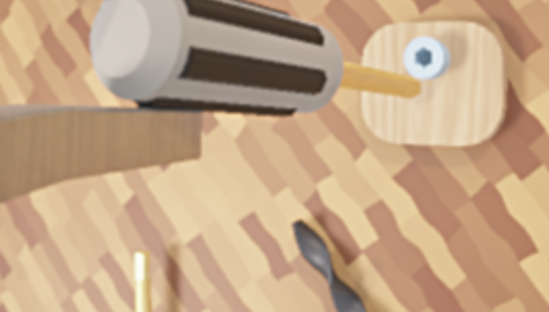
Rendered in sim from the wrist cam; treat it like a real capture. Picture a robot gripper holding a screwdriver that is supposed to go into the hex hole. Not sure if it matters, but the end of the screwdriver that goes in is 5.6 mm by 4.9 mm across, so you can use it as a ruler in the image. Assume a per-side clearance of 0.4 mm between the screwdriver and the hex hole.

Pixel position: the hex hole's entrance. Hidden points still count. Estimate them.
x=423, y=57

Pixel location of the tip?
x=412, y=87

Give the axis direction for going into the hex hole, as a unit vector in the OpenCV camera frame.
[0.44, 0.00, 0.90]

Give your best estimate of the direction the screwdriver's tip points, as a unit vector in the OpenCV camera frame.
[0.50, 0.03, 0.86]

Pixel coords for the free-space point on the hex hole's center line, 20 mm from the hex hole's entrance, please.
x=401, y=51

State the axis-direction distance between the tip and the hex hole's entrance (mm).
37.6 mm

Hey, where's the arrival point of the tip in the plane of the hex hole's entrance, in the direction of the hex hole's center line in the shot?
x=452, y=93

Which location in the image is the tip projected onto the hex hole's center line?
x=379, y=45

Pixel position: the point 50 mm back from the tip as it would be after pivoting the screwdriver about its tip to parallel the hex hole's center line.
x=330, y=76

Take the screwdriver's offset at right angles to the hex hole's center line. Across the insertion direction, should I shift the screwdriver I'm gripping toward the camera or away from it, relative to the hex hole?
I should shift it away from the camera.

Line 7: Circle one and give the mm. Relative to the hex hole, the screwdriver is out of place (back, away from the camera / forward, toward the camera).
Forward, toward the camera, 11.1 mm

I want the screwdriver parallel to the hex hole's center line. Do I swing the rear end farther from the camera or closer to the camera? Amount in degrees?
closer, 4 deg

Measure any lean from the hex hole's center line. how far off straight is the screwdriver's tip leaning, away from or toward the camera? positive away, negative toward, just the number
-4°

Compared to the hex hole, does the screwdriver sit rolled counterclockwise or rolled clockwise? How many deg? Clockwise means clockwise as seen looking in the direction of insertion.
Hard to tell from this view: probably between 26 deg clockwise and 2 deg counterclockwise. I'd look again from closer, or from another side.

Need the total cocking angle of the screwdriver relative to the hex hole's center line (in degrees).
5 deg
